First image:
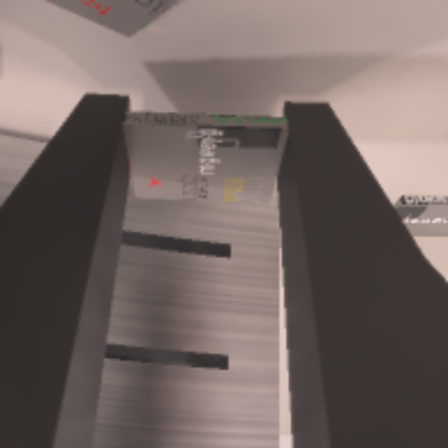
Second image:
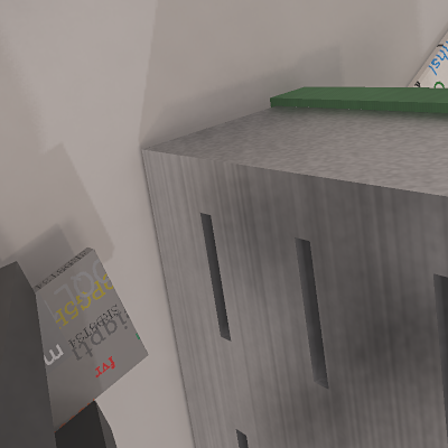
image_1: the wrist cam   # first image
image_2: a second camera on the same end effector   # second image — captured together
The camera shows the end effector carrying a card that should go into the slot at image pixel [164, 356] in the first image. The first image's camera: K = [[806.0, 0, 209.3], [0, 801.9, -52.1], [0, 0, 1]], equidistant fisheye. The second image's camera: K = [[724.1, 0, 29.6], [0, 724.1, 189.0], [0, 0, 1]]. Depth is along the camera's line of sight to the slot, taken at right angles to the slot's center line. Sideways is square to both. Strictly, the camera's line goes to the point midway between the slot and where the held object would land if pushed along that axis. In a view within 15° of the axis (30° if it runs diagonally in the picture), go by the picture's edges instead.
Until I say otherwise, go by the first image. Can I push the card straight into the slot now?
No. Tilt the card's tail end 15.9° to the right, pivoting on its leading end. Move the card 1.9 mm to the left and 26.8 mm toward the bottom of the picture. Then guide it straight in.
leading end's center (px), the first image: (203, 196)
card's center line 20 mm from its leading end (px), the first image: (204, 152)
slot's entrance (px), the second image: (311, 314)
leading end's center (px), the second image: (119, 301)
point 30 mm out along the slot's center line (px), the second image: (151, 390)
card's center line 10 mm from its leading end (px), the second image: (76, 335)
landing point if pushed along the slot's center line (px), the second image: (202, 267)
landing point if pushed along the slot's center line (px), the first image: (176, 226)
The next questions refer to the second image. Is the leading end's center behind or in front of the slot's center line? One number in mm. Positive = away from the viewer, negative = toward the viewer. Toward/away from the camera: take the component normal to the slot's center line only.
22.8
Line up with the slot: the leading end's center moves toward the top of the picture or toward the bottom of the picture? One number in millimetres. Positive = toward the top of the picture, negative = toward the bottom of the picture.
-14.2
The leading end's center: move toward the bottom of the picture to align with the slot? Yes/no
yes
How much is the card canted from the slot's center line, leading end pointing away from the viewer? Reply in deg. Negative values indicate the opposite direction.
-7.0
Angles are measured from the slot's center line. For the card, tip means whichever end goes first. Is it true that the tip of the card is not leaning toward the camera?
No
